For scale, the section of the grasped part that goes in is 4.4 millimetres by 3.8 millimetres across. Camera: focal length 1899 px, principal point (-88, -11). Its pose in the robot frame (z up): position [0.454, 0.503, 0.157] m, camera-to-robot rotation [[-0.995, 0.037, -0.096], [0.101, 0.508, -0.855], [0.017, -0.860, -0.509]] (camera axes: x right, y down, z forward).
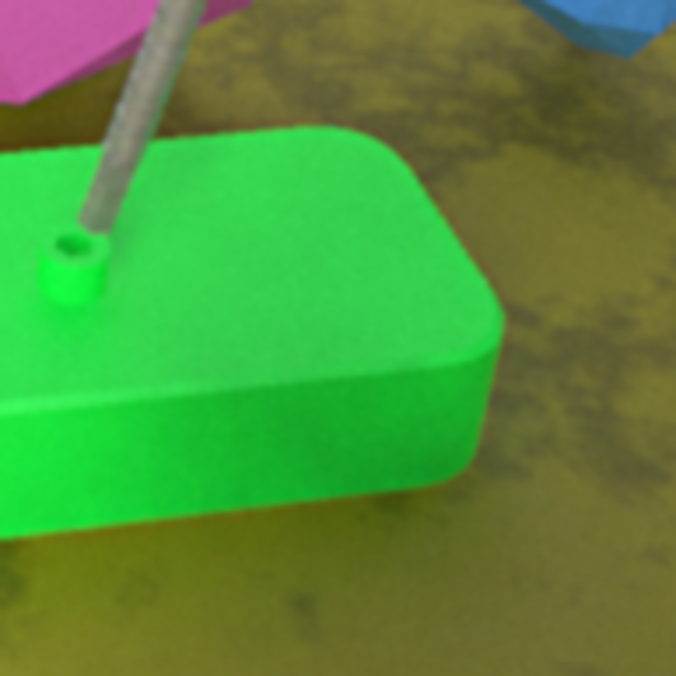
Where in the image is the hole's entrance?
(74, 244)
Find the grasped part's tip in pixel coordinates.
(94, 224)
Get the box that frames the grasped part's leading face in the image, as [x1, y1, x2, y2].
[76, 211, 113, 237]
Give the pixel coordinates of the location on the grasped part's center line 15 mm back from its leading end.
(136, 118)
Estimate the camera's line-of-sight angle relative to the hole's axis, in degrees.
52
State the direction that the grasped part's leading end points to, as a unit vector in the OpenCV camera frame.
[-0.23, 0.80, 0.56]
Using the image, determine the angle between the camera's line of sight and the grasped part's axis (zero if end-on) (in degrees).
51
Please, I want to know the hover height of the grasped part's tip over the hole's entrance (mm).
6.9
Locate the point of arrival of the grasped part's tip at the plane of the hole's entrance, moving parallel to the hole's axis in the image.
(90, 274)
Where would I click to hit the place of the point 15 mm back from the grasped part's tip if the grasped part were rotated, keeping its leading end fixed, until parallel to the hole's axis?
(104, 109)
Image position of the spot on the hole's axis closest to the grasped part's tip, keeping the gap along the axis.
(78, 194)
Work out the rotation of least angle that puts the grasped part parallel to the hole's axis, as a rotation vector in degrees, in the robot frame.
[5, 12, 0]
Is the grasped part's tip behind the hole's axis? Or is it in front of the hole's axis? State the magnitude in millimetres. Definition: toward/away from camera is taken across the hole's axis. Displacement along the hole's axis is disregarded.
5.1 mm in front
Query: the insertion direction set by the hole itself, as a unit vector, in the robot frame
[0.00, 0.00, -1.00]
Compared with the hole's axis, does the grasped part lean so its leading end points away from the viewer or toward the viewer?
away
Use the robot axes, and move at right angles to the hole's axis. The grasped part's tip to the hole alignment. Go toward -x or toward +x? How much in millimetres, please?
0.8 mm +x
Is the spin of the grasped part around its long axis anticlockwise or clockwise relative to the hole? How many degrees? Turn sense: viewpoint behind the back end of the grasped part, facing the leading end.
Can't tell exactly from this view: somewhere between 16° clockwise and 18° anticlockwise. I'd look again from closer, or from another side.
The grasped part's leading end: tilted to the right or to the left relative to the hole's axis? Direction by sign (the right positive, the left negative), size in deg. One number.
-13
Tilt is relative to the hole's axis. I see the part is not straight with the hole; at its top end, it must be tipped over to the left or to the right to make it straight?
It must be tipped to the left.
